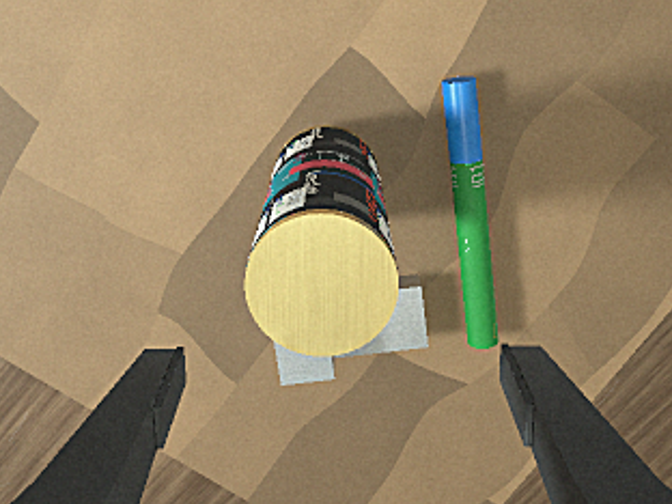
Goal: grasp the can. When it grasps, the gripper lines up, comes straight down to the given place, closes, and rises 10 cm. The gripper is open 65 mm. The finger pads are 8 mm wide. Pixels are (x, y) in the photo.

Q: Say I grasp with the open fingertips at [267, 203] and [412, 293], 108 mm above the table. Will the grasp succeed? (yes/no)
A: yes
